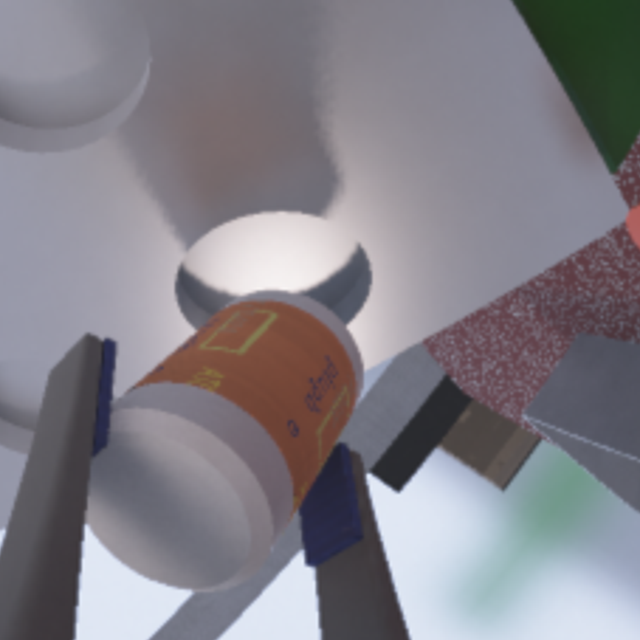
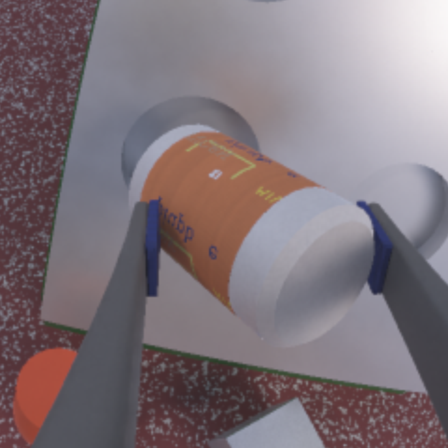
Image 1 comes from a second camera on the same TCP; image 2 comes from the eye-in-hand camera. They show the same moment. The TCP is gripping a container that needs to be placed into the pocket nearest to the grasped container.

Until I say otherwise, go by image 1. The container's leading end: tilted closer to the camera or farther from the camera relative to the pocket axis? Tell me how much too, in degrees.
26° farther

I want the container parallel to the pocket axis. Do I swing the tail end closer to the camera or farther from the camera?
farther

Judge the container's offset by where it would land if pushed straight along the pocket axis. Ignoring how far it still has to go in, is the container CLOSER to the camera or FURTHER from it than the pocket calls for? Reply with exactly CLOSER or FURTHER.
FURTHER

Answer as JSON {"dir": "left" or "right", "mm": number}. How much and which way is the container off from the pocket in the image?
{"dir": "right", "mm": 1}
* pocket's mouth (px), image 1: (274, 288)
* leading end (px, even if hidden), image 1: (286, 362)
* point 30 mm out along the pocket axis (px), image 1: (287, 424)
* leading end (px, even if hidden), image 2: (179, 181)
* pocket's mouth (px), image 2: (191, 164)
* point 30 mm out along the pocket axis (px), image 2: (192, 220)
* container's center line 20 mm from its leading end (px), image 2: (233, 219)
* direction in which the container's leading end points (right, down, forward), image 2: [-0.54, -0.45, 0.72]
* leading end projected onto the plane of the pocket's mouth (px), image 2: (180, 157)
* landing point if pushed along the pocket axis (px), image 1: (279, 300)
